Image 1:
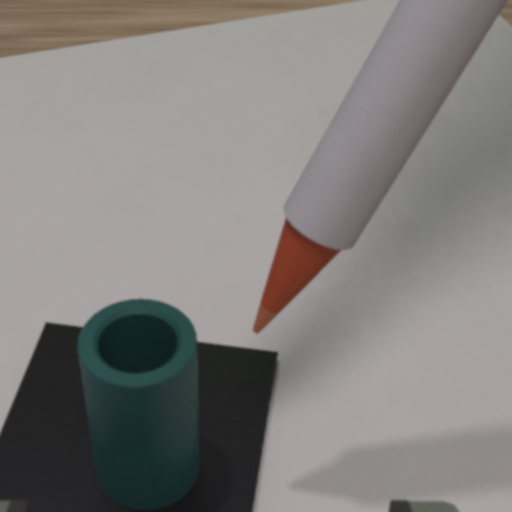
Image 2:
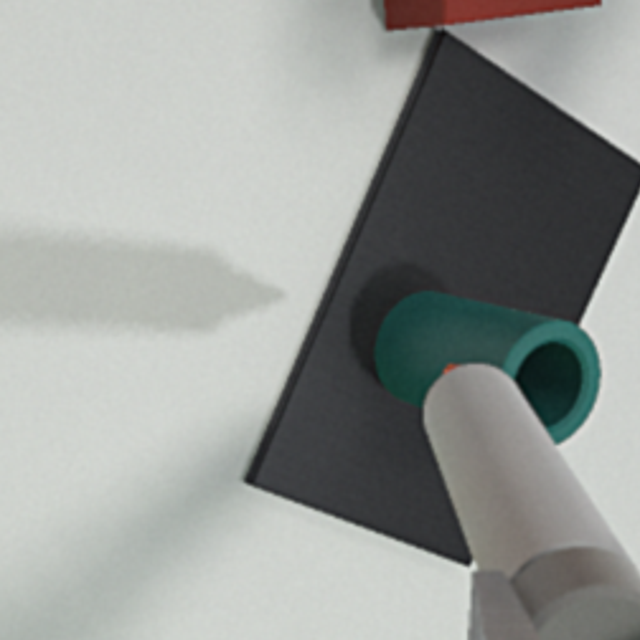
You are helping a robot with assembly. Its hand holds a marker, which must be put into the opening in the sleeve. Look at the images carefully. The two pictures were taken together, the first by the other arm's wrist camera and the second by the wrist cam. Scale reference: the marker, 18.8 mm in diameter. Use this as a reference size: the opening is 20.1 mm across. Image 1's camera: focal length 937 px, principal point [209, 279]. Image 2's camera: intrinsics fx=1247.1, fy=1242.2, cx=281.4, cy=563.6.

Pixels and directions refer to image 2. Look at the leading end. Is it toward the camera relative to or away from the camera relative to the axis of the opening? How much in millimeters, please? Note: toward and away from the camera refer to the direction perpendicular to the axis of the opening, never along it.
29 mm toward
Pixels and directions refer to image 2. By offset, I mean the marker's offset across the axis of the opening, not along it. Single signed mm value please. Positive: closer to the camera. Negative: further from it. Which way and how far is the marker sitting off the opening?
29
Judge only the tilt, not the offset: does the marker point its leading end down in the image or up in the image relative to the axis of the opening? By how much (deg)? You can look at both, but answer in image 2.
11° up
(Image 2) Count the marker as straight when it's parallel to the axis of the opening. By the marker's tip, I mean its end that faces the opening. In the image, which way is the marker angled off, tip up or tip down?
Tip up
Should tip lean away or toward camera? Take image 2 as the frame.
toward
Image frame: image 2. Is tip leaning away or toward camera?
away
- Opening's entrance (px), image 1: [137, 339]
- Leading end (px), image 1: [255, 331]
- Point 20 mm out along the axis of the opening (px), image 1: [132, 282]
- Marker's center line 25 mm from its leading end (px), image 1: [302, 253]
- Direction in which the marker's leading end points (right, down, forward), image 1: [-0.41, 0.76, 0.49]
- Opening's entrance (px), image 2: [550, 386]
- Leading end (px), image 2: [450, 368]
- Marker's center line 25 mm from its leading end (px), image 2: [466, 400]
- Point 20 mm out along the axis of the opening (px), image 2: [609, 403]
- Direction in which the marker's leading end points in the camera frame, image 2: [0.00, -0.39, 0.92]
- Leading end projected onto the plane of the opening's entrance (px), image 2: [446, 367]
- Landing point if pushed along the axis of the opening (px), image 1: [255, 335]
